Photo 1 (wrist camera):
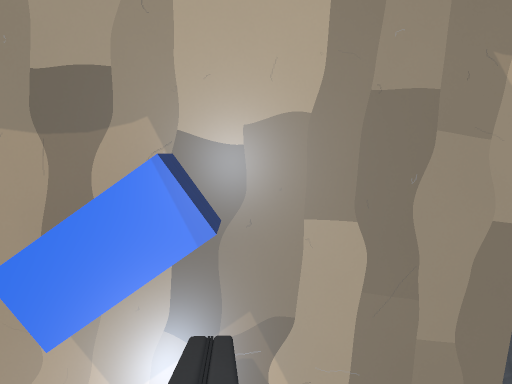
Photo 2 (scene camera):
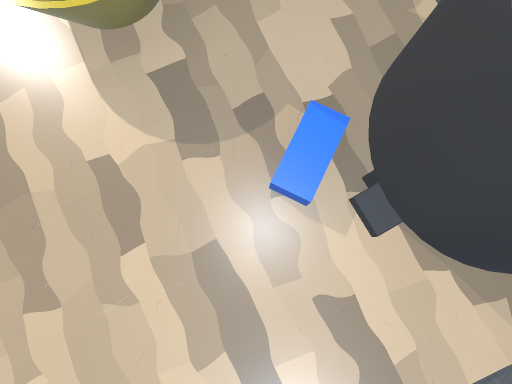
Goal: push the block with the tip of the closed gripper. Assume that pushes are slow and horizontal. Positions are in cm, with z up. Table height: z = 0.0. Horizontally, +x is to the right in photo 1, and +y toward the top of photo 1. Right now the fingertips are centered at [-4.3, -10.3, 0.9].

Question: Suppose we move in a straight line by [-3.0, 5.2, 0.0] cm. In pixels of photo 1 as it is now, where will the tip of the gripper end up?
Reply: [93, 187]

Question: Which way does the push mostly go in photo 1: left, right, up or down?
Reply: up

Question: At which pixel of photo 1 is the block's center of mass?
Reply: [113, 246]

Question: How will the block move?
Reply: It slides, and turns counterclockwise by about 55° (seen from above).
